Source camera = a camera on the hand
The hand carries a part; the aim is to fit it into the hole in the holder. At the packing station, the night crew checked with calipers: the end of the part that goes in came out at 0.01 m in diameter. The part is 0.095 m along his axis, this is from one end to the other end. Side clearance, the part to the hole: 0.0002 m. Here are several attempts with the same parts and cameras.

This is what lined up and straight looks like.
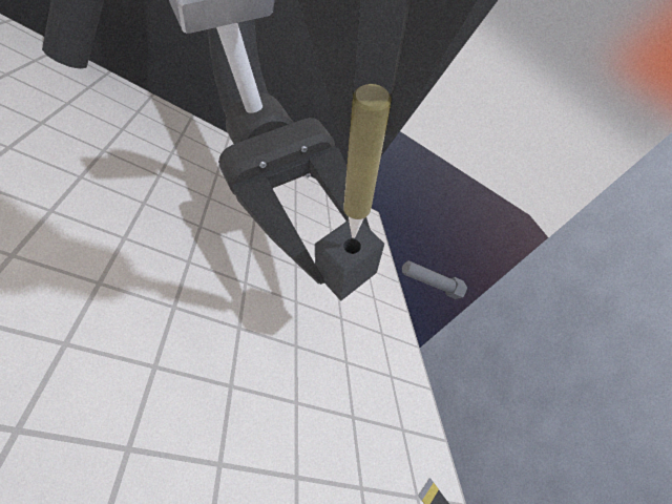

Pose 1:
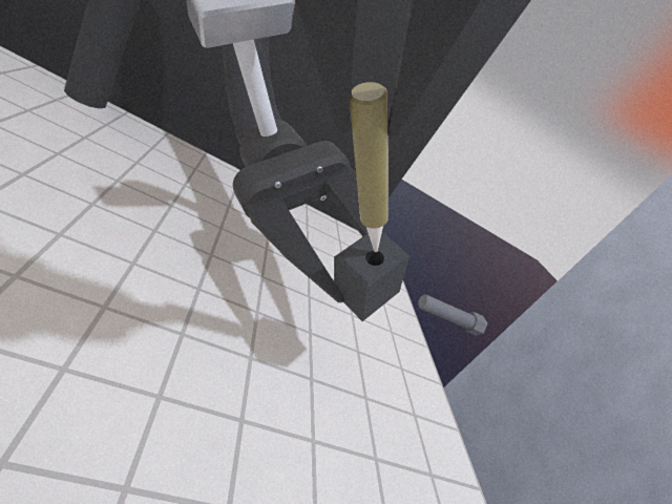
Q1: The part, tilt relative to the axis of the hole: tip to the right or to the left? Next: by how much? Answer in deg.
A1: 7° right
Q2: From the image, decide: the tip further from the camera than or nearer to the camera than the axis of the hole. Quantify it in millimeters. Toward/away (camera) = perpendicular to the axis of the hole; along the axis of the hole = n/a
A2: 3.3 mm further
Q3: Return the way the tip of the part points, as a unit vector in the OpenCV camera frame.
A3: [0.11, 0.59, 0.80]
